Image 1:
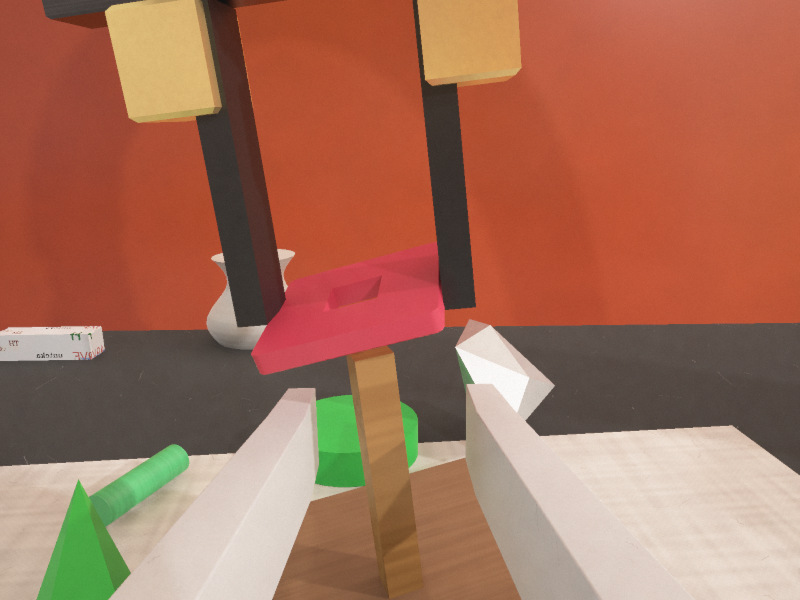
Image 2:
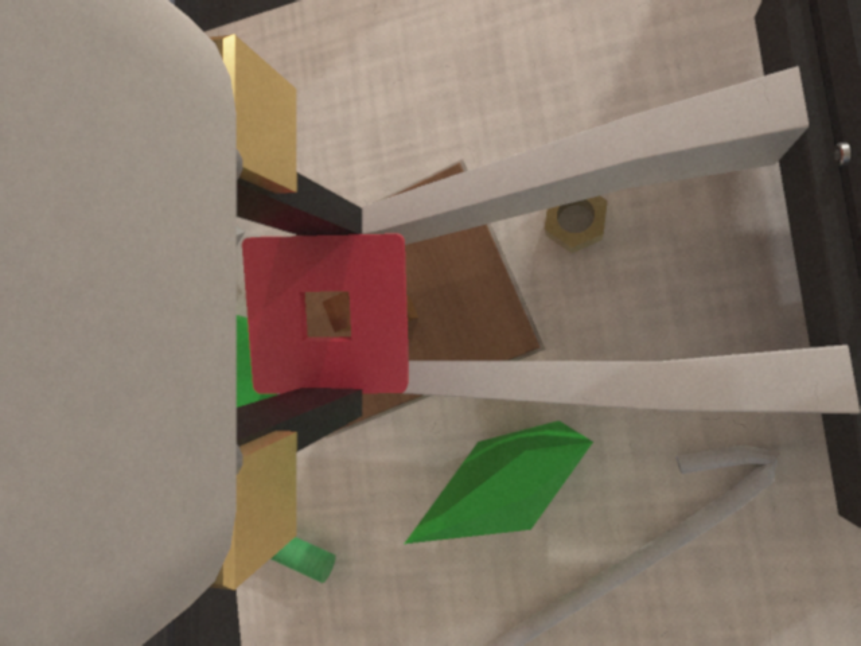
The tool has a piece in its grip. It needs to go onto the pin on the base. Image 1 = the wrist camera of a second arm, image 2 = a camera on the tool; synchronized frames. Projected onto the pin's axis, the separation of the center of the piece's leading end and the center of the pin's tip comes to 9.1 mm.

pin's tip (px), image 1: (369, 351)
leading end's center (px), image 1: (360, 311)
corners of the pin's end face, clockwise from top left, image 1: (345, 349), (382, 341), (393, 352), (354, 361)
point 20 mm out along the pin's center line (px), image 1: (356, 261)
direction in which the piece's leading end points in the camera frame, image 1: [0.29, 0.87, 0.39]
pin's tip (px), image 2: (342, 310)
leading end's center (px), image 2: (330, 313)
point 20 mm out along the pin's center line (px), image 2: (310, 310)
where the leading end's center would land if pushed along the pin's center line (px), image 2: (343, 313)
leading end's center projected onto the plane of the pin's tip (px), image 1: (366, 351)
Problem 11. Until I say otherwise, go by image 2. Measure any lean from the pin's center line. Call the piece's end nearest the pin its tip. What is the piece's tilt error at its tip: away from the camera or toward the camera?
The tip is off by 9° away from the camera.
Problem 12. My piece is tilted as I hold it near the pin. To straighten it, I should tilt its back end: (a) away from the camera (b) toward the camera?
a
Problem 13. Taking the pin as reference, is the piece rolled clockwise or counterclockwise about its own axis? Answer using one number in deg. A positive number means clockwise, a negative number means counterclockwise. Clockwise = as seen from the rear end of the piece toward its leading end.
23
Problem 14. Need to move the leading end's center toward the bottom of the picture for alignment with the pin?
no
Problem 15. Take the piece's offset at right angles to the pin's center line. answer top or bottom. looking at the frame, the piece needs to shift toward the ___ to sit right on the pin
top
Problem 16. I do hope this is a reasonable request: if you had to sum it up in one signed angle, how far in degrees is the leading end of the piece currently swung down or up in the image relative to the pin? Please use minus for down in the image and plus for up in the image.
+10°
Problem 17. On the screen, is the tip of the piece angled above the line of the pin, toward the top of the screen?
Yes
